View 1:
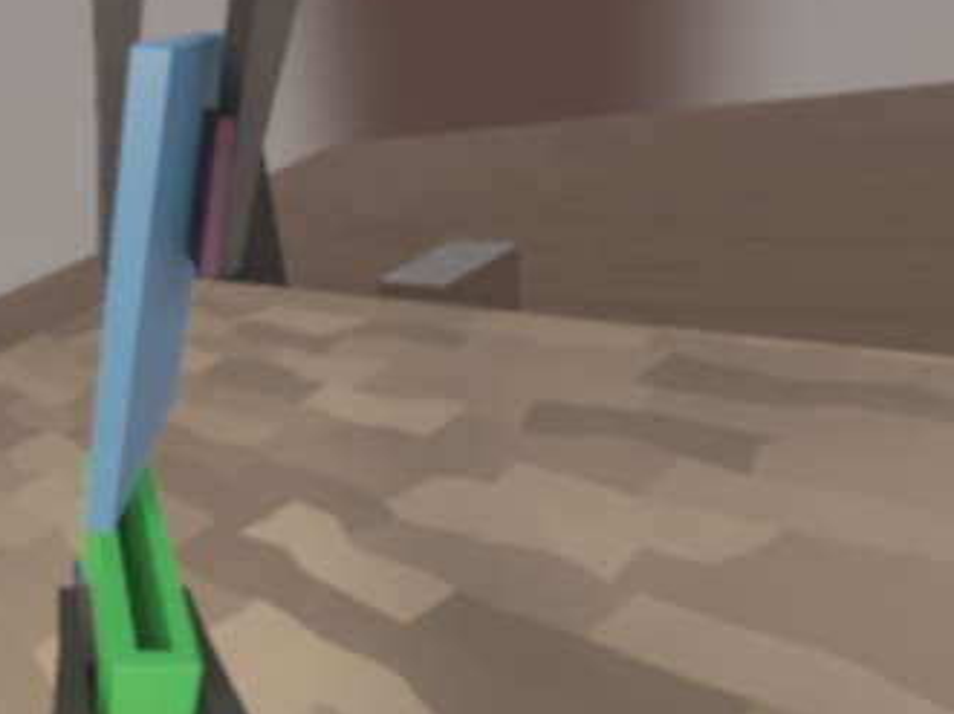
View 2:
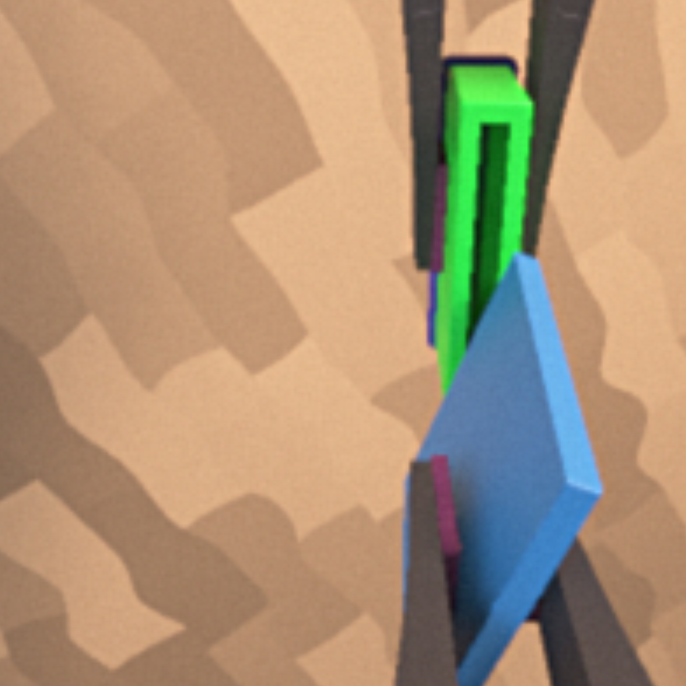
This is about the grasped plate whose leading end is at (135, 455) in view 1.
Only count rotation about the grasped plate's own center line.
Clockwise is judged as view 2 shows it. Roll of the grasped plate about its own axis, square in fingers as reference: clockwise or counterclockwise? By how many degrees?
Clockwise, 20°
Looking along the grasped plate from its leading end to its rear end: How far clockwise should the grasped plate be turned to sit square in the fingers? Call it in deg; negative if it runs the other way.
20
